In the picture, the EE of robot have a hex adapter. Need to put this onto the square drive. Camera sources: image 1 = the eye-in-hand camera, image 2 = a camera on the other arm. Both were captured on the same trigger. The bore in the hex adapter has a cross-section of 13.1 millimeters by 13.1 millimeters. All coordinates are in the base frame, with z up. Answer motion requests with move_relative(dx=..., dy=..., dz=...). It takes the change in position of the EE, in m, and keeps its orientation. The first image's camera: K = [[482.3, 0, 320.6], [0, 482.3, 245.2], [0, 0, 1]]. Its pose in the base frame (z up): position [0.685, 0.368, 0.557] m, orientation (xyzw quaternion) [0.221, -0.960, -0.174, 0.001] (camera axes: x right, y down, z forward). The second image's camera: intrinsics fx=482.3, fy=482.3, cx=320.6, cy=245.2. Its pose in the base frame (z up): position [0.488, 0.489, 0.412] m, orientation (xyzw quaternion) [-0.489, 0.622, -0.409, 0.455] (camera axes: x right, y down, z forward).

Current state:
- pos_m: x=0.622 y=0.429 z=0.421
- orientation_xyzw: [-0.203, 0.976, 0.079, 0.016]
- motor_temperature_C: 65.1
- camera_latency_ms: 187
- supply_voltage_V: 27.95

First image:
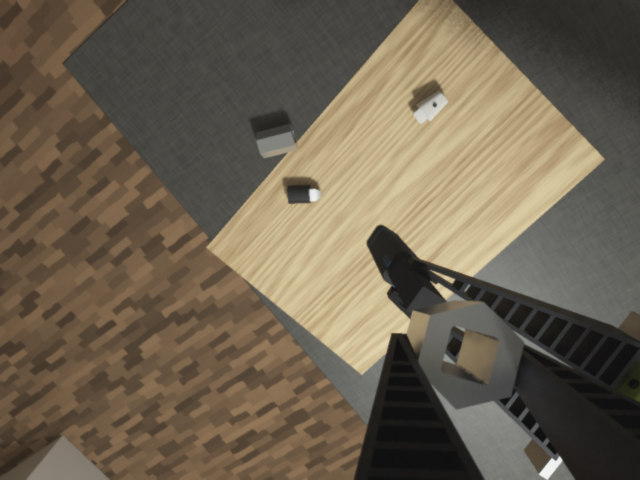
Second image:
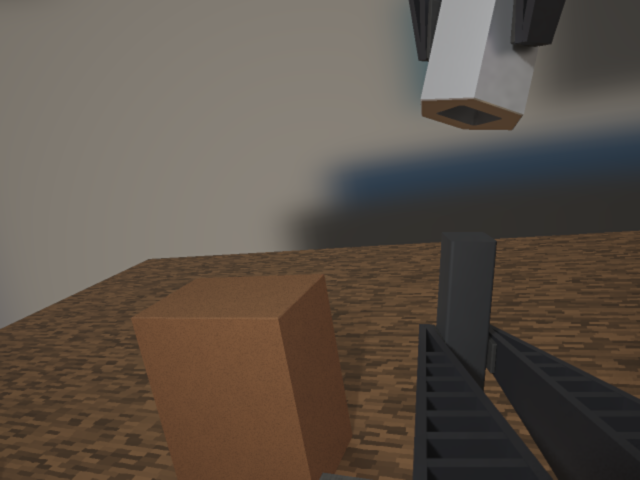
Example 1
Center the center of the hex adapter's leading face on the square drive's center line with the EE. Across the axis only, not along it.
move_relative(dx=0.000, dy=-0.002, dz=0.000)
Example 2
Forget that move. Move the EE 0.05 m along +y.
move_relative(dx=0.000, dy=0.050, dz=0.000)
